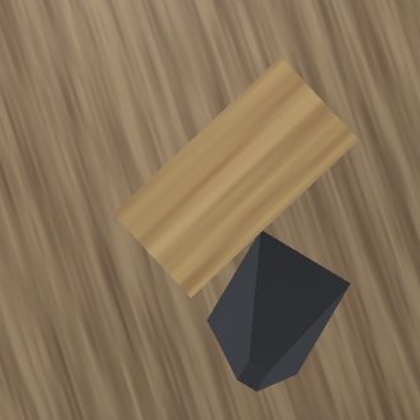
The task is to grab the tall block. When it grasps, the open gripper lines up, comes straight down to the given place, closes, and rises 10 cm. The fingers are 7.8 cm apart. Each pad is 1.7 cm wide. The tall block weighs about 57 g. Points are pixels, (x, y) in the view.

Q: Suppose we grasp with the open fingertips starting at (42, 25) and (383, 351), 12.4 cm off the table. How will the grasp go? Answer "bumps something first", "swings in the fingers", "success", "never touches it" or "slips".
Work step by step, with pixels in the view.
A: Way in: clear.
Between the pads: nothing. They close 0.6 cm short of it.
Answer: never touches it
